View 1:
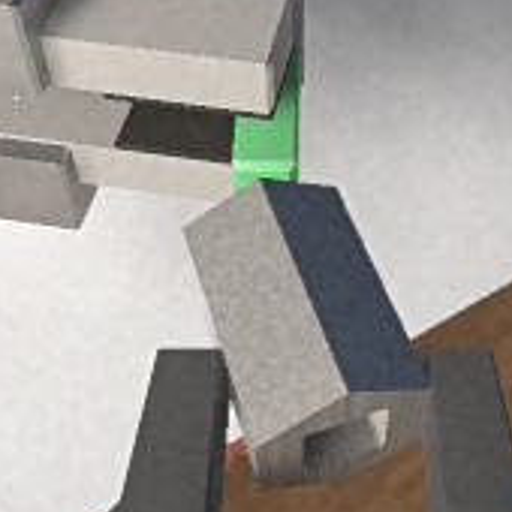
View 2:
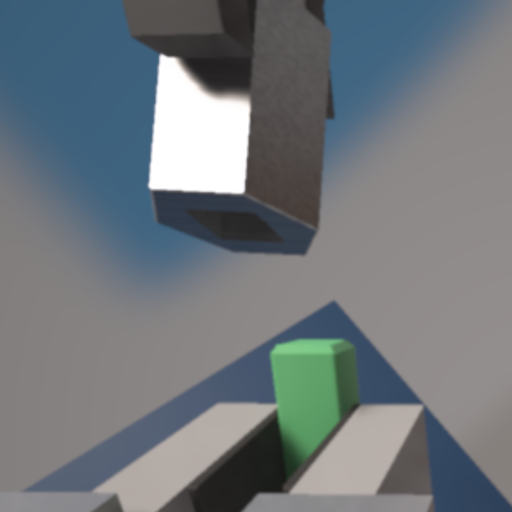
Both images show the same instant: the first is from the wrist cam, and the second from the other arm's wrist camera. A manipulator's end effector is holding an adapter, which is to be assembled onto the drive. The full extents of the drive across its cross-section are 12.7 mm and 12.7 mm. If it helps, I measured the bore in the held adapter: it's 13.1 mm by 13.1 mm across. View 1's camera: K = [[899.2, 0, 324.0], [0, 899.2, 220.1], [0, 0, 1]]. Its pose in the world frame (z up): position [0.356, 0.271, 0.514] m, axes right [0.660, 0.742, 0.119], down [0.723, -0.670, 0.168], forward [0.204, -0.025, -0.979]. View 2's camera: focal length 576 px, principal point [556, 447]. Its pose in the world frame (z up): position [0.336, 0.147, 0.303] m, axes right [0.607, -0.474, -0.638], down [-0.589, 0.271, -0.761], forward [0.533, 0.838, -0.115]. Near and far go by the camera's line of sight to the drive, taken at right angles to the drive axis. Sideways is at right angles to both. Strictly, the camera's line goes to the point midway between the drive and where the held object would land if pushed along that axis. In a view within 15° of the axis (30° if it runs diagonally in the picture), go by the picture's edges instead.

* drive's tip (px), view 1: [265, 188]
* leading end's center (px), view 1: [262, 233]
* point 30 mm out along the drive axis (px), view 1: [258, 314]
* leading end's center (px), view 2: [237, 226]
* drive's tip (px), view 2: [313, 342]
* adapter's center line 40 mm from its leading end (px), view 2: [252, 29]
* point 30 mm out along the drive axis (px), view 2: [296, 180]
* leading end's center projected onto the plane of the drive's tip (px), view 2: [253, 341]
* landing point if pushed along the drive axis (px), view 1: [267, 144]
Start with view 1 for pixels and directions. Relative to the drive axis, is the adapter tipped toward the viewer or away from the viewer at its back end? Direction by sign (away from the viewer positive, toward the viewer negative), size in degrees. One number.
0
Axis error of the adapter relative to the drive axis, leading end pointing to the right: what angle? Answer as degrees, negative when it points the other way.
-20
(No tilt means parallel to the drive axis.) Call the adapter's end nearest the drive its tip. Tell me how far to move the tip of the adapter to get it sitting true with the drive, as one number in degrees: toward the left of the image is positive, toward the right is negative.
-20°
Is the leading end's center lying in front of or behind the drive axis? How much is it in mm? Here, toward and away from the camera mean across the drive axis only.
in front, 12.6 mm
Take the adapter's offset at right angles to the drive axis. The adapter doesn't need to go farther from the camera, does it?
Yes, it does.
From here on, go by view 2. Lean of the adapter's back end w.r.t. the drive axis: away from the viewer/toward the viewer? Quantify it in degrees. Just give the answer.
away, 18 degrees
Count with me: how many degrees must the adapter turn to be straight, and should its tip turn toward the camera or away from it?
18 degrees, away from the camera.
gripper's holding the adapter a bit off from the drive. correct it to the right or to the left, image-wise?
to the right
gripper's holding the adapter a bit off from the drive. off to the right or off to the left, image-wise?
to the left
